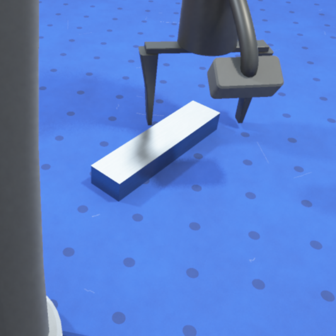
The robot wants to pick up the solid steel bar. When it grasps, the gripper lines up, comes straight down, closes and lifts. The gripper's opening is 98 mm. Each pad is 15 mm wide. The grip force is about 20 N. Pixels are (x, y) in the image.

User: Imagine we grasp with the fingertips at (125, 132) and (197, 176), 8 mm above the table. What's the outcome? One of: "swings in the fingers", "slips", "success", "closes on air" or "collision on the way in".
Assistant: success
